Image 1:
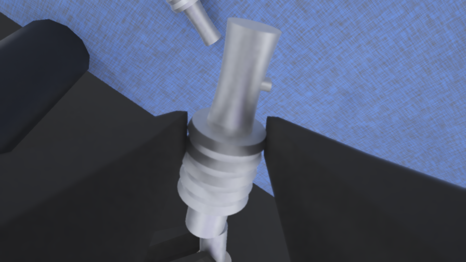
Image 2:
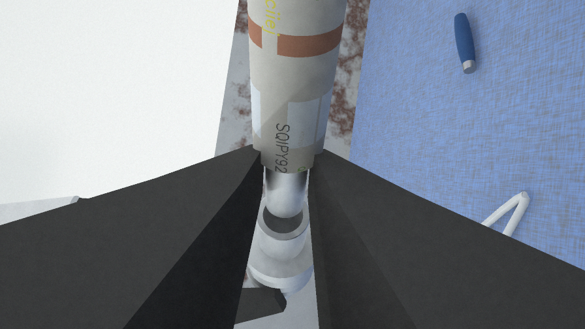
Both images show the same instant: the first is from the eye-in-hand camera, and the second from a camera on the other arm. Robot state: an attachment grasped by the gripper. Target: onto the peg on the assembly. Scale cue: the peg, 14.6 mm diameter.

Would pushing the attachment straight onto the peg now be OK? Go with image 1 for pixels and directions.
Not yet. Swing the attachment's tail end 9° left, pivoting on its leading end. Move the attachment 5 mm right. Then guide it straight on.
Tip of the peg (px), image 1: (213, 225)
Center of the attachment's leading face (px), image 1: (205, 222)
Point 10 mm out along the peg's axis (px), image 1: (214, 211)
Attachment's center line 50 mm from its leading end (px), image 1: (225, 143)
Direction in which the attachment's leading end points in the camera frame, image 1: [-0.22, 0.85, 0.48]
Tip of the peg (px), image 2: (284, 202)
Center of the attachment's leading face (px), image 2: (283, 214)
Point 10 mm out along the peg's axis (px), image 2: (283, 216)
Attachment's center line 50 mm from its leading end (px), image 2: (279, 257)
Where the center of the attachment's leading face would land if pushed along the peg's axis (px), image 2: (283, 211)
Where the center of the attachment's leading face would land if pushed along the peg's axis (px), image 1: (205, 225)
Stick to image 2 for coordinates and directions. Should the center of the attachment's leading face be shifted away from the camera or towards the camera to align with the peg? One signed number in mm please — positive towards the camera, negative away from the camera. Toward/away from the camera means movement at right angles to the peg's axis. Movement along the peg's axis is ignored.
-5
